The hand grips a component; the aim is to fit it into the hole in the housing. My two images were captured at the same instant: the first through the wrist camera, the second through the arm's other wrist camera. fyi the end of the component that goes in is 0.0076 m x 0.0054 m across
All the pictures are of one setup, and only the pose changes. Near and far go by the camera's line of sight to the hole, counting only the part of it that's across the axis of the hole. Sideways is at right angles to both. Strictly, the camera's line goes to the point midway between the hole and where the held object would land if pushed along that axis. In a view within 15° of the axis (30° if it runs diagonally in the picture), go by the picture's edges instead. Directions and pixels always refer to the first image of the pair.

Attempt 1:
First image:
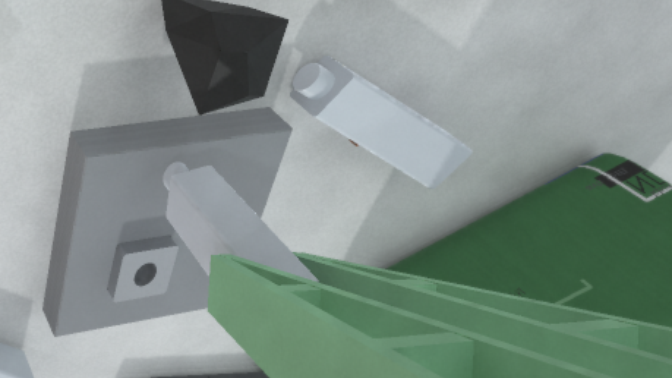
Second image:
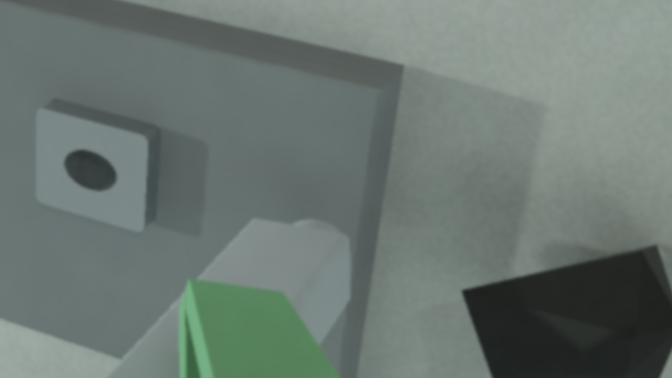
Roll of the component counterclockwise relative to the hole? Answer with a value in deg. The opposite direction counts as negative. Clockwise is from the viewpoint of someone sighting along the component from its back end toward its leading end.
7.3

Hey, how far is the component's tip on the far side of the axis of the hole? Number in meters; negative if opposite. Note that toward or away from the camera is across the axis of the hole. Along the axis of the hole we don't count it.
-0.0272

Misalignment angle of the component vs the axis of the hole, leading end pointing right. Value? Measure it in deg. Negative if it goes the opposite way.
-1.4

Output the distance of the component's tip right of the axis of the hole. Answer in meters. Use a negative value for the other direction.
0.0182

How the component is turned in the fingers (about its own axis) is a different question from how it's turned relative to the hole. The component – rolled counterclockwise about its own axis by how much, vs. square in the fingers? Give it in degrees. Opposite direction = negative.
18.7

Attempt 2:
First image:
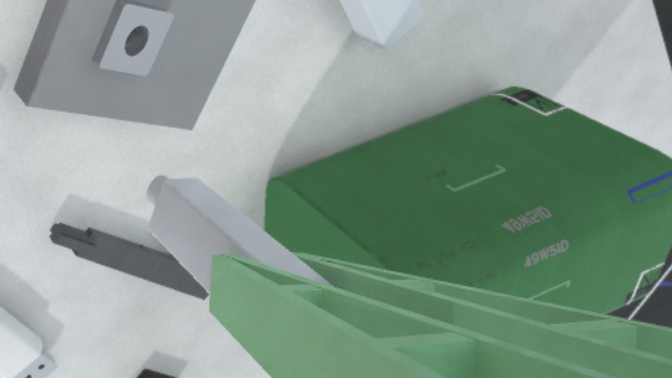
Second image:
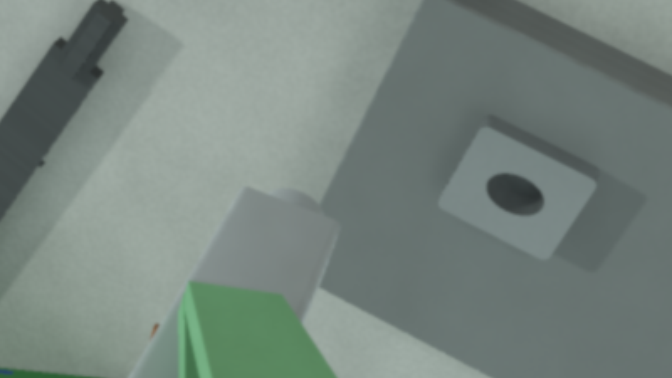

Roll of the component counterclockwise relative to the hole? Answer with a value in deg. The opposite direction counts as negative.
6.0

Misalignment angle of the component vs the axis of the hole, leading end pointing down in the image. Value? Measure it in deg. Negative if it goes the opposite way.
3.8

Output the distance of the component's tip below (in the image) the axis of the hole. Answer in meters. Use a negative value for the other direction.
0.0211

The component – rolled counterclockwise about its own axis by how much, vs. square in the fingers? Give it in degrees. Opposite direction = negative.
0.2

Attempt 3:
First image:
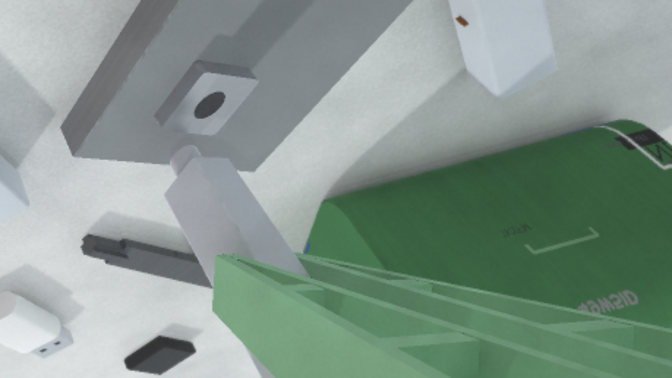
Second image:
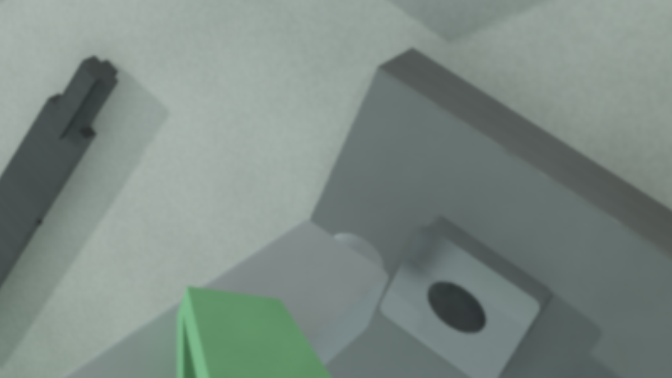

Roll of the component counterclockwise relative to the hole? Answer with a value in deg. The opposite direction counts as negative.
2.2

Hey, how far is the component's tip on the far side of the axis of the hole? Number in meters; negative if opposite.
0.0081

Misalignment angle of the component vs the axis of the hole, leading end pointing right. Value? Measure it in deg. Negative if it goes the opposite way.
-1.2

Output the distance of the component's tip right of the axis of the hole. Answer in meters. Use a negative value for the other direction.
-0.0100

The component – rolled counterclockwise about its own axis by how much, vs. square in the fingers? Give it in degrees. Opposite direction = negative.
-1.7

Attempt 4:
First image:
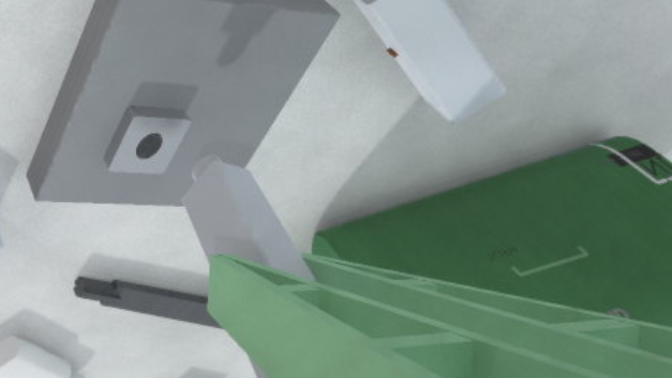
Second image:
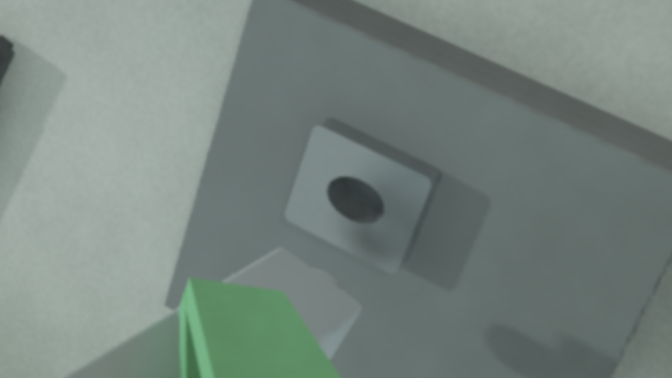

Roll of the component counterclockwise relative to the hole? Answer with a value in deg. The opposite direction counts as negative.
-8.8

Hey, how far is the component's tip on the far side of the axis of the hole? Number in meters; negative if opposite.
0.0052

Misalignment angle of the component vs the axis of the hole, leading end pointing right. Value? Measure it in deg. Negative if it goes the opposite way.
4.7

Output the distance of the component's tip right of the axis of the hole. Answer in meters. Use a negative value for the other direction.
0.0081

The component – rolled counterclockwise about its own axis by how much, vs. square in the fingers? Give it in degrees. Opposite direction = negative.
-7.0

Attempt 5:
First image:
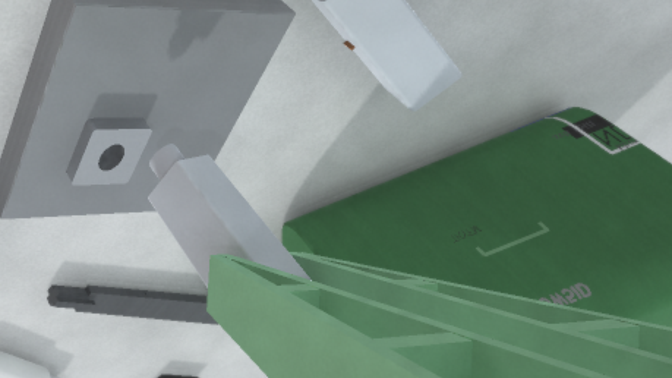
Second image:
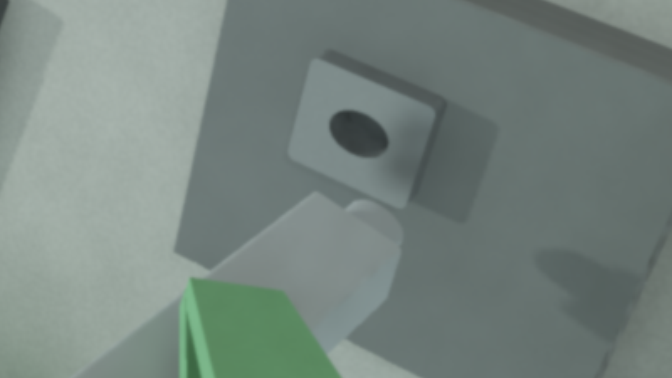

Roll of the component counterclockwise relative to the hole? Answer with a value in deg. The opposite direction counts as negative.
-3.5

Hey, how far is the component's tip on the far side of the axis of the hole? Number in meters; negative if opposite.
-0.0019

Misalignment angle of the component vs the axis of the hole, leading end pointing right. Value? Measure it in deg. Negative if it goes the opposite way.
-2.9

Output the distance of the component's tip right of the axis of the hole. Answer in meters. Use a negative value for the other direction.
0.0093

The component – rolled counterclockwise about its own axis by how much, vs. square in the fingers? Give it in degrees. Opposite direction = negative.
-0.9

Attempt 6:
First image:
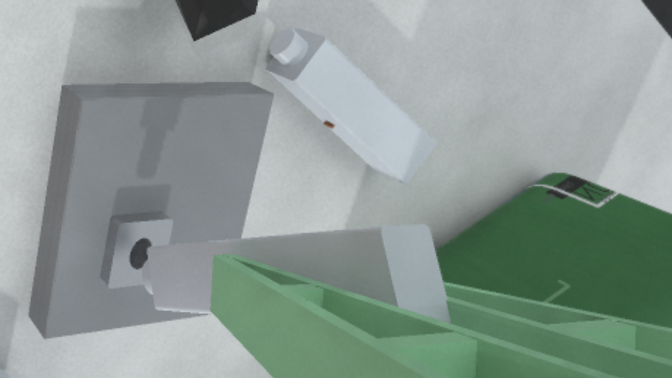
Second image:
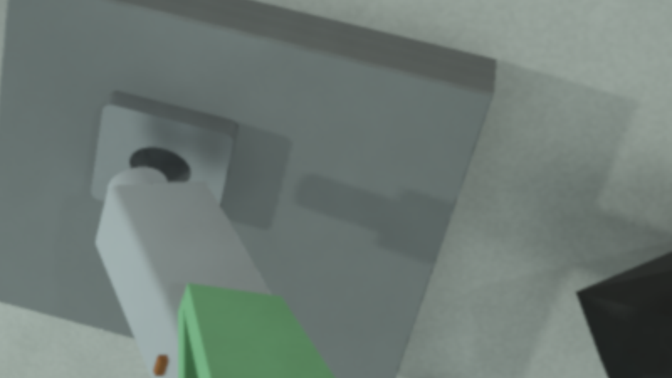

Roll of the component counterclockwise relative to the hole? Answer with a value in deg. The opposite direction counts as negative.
-3.7

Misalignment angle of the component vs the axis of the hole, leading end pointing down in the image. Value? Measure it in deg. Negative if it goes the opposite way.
27.0

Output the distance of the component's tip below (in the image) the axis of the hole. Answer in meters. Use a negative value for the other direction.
0.0020

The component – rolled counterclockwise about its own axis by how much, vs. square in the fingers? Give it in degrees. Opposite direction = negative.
1.3
